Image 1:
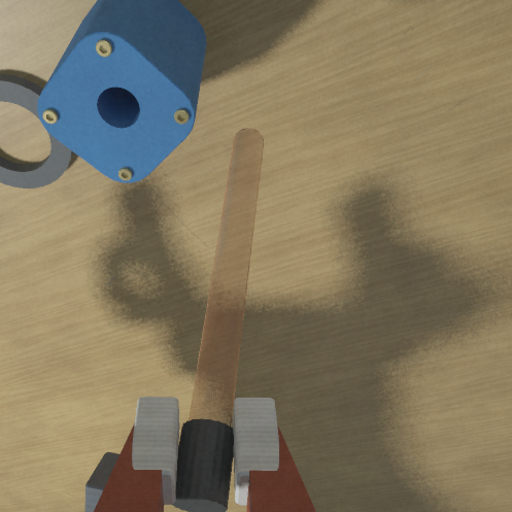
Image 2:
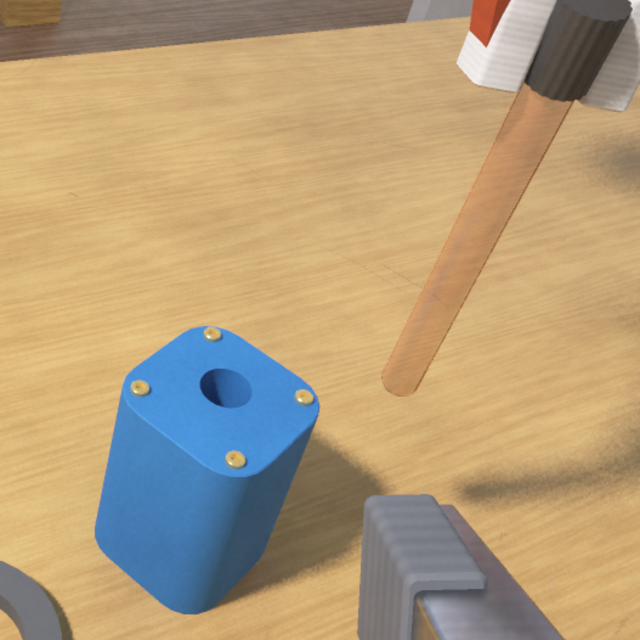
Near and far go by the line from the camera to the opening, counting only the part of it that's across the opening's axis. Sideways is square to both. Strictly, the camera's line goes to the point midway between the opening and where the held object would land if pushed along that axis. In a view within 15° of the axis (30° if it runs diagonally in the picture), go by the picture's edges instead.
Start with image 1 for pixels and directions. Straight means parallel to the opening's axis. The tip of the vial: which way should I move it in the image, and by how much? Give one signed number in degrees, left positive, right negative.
2°

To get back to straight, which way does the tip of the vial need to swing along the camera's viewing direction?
Away from the camera

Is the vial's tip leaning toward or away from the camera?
It's leaning toward the camera.

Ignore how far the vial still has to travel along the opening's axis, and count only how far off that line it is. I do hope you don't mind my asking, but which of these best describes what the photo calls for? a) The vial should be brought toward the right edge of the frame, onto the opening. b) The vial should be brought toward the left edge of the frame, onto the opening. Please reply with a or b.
b

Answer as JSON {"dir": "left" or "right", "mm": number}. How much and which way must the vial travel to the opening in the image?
{"dir": "left", "mm": 36}
